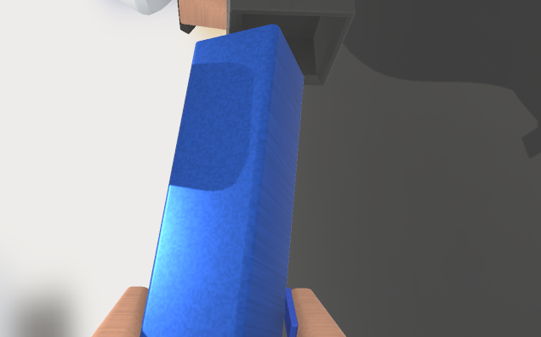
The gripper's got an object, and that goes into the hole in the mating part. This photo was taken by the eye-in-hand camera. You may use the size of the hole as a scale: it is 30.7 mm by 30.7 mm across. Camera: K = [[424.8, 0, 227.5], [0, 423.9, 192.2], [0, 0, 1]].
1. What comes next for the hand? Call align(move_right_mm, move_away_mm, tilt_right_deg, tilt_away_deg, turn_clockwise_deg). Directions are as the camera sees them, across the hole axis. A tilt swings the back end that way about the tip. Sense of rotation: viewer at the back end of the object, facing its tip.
align(11.2, -0.1, 7, 0, 28)
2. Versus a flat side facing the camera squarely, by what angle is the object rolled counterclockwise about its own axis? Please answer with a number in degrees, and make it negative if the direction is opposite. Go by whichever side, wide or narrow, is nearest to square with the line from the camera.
+28
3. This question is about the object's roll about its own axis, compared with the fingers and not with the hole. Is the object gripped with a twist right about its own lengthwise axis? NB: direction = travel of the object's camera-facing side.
no
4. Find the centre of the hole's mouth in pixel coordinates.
[283, 52]
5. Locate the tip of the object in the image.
[251, 61]
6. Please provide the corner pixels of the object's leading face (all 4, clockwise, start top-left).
[193, 42], [277, 22], [305, 79], [231, 91]
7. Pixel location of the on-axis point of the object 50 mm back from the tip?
[233, 195]
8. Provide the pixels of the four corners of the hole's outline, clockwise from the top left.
[242, 18], [339, 21], [316, 79], [236, 77]
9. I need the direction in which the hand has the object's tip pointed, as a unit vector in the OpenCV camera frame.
[0.13, -0.93, 0.34]
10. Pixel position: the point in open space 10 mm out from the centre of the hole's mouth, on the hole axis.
[284, 76]
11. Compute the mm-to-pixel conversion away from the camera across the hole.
1.9
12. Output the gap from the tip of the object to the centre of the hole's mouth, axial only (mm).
3 mm
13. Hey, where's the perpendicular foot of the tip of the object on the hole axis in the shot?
[283, 59]
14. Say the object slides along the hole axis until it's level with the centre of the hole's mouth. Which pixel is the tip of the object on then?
[251, 54]
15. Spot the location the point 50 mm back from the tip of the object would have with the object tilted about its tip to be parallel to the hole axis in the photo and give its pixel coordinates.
[253, 196]
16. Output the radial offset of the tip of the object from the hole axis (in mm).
11 mm
